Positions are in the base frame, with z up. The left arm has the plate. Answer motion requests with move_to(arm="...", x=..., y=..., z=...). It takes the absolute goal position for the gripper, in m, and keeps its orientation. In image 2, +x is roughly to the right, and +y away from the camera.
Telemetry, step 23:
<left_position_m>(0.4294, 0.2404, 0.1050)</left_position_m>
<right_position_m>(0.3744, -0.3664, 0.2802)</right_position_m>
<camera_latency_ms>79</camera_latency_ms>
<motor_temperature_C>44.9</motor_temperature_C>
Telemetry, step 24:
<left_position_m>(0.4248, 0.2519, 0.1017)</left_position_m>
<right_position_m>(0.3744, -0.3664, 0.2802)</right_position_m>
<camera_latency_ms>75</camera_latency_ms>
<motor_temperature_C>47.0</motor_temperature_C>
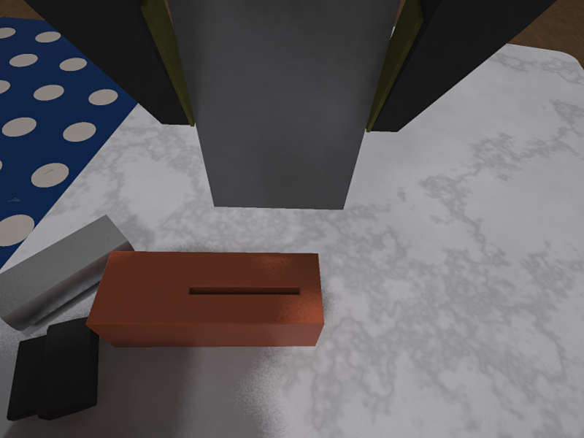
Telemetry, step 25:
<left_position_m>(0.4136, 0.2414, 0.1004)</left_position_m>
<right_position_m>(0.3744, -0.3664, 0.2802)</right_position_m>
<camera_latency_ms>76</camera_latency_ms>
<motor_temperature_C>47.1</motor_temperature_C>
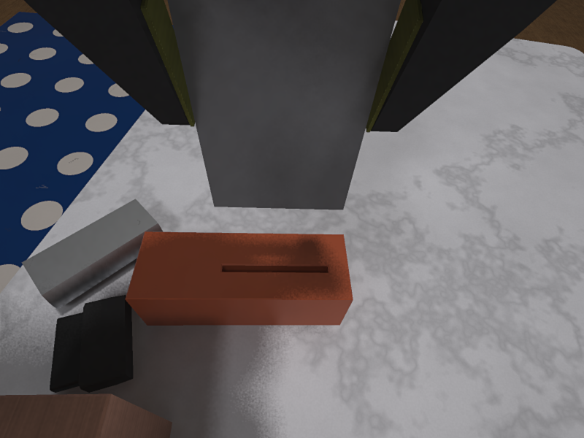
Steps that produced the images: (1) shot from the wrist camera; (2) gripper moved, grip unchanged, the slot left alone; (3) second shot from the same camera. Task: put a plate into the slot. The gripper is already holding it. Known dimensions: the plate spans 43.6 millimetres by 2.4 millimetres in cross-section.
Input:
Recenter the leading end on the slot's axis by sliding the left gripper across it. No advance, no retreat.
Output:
move_to(arm="left", x=0.4137, y=0.2365, z=0.1004)

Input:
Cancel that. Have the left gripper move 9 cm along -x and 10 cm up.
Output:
move_to(arm="left", x=0.3236, y=0.2414, z=0.2004)
